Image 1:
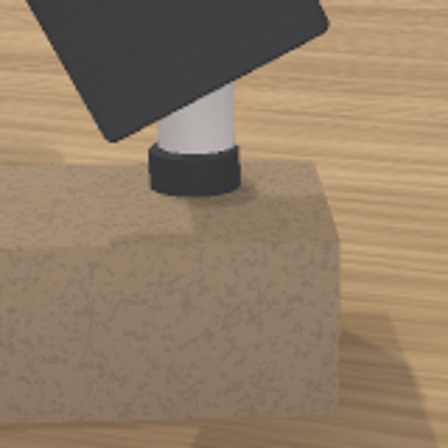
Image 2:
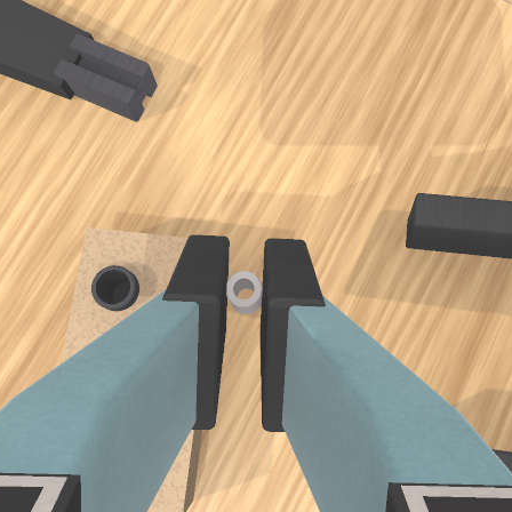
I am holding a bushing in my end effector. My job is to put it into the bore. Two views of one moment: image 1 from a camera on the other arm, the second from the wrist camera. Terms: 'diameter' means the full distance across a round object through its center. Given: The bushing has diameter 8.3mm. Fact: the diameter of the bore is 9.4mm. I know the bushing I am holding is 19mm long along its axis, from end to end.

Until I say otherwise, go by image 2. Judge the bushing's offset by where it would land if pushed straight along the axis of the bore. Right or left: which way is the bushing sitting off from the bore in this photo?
right

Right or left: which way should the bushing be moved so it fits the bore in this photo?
left

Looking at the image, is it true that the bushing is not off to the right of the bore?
No

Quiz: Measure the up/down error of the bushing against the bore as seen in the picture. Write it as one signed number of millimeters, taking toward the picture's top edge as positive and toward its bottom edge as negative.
-4.1 mm

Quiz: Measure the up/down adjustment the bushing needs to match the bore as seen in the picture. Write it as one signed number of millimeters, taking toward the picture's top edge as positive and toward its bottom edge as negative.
+4.1 mm
